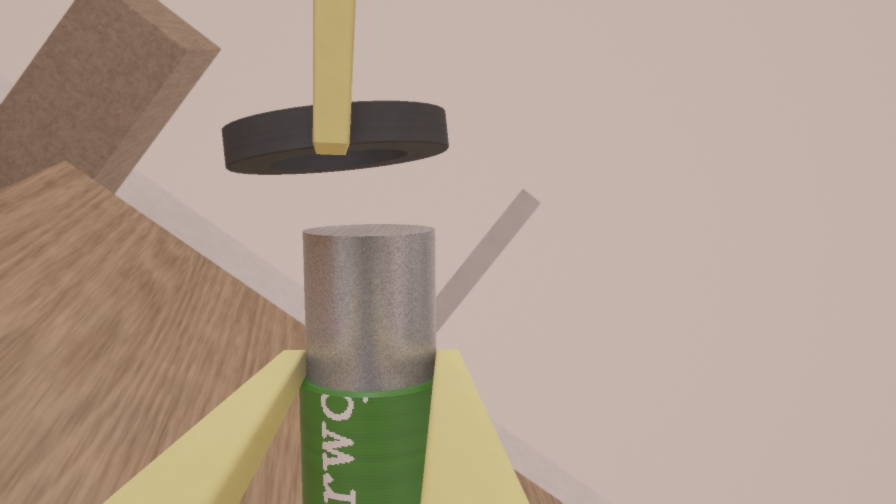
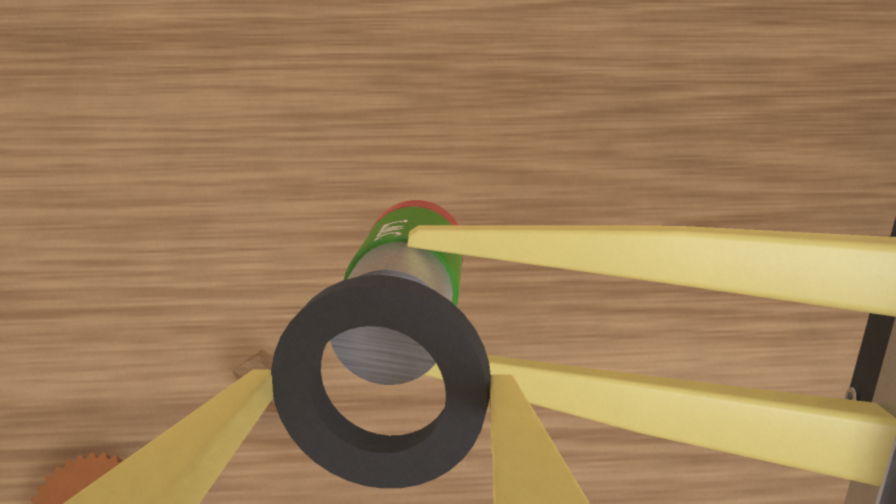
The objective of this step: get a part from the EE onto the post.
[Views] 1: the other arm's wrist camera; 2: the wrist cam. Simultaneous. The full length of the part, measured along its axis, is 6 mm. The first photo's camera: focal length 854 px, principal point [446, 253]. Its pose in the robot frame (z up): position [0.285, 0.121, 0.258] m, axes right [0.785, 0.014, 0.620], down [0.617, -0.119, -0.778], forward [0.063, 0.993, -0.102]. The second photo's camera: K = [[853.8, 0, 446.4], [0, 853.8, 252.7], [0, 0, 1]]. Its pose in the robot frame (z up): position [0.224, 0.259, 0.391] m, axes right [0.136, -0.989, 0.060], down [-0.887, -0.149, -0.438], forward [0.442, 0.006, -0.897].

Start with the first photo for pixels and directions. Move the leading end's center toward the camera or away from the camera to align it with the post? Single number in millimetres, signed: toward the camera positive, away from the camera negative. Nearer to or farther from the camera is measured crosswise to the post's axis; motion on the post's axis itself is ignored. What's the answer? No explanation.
-0.9
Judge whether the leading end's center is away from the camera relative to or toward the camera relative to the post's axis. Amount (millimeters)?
Toward, 0.9 mm
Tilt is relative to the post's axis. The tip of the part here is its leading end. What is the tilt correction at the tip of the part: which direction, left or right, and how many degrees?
Left, 5°
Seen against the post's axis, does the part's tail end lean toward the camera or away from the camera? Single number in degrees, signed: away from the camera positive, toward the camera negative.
7
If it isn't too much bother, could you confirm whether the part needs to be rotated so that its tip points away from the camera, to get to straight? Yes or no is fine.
Yes
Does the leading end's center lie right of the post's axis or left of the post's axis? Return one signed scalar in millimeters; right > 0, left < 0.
-4.9
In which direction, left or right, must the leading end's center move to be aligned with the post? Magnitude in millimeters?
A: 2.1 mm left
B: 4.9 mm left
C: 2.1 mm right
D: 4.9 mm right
D
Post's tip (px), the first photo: [369, 229]
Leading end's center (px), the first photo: [339, 160]
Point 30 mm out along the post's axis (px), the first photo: [365, 54]
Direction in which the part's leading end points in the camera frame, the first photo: [0.10, 0.99, 0.01]
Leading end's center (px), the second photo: [385, 375]
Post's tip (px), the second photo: [387, 328]
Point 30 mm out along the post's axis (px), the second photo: [367, 385]
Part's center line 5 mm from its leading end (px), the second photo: [378, 387]
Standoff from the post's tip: 12.1 mm
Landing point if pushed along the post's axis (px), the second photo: [392, 352]
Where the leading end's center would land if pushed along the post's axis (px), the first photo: [340, 230]
